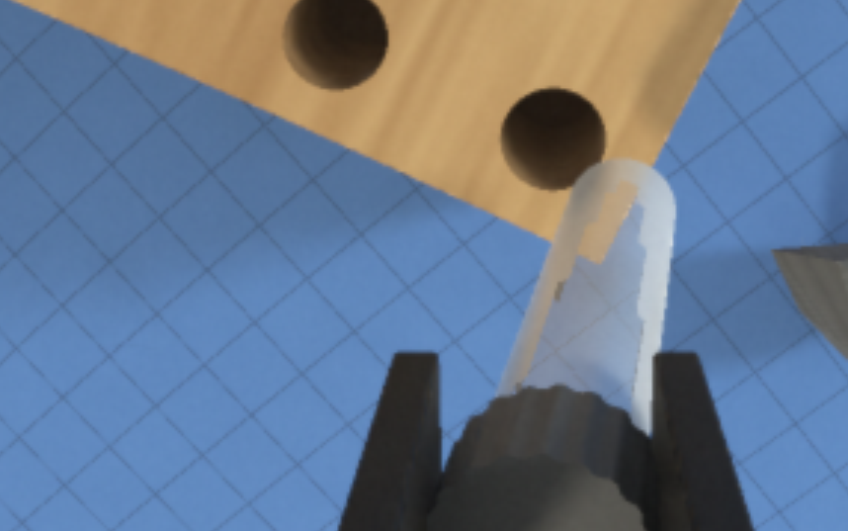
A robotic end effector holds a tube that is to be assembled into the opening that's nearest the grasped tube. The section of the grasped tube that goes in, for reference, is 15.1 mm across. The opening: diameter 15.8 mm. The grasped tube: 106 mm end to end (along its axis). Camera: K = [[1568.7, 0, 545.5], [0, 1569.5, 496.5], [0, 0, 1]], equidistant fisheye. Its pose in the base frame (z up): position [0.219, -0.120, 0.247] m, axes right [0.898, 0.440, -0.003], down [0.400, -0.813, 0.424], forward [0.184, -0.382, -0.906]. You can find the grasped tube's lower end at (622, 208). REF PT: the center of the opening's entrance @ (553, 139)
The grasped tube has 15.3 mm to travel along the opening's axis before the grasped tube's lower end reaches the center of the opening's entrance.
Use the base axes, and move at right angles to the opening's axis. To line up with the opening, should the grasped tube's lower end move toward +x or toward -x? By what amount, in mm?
-x, 12 mm
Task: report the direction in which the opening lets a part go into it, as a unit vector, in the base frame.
[0.00, 0.00, -1.00]
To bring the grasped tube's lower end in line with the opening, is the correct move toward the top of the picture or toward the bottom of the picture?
up
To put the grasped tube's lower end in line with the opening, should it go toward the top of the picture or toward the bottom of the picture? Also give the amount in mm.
up, 7 mm
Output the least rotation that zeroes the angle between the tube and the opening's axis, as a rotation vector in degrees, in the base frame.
[-3, 5, 0]
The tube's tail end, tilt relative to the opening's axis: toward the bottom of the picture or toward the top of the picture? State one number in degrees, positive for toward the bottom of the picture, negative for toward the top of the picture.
+1
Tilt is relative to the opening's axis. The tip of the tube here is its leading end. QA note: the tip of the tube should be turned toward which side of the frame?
Left
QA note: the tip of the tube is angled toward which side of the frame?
Right
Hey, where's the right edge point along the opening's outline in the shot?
(606, 139)
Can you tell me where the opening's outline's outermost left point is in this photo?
(500, 139)
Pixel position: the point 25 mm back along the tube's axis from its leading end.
(609, 260)
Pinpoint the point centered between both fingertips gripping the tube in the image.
(545, 468)
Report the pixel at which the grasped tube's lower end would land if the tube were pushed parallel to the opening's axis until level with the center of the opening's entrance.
(617, 183)
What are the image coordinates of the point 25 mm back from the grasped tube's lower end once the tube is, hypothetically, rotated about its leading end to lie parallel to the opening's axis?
(630, 259)
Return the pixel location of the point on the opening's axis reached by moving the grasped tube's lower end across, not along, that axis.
(553, 162)
